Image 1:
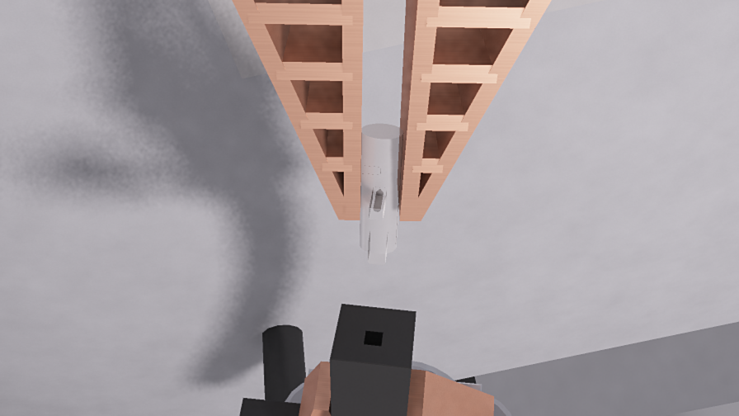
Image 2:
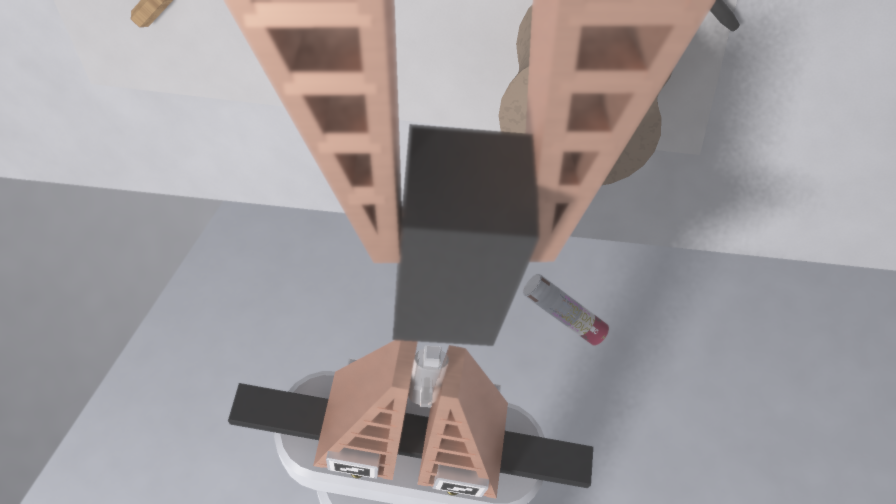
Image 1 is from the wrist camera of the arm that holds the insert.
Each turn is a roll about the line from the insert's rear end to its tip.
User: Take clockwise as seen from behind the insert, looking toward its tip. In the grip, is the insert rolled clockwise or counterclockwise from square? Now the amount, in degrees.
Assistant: 7° clockwise
